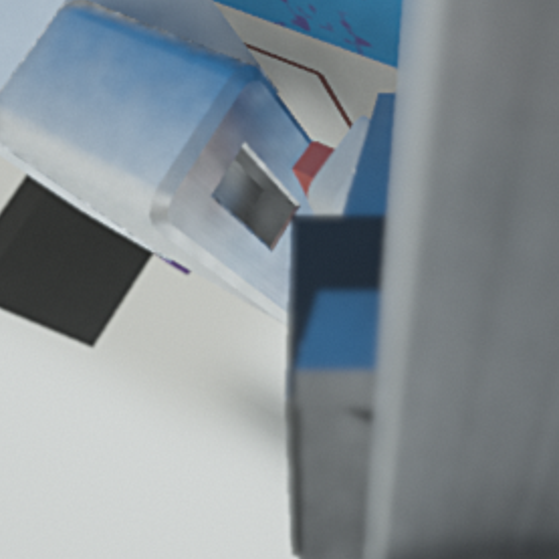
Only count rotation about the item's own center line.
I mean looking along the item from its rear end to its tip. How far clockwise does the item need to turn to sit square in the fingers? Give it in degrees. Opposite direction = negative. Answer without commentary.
25.1
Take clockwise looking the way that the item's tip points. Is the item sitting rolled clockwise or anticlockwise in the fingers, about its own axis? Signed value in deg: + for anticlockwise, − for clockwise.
25.1
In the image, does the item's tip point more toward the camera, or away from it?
away
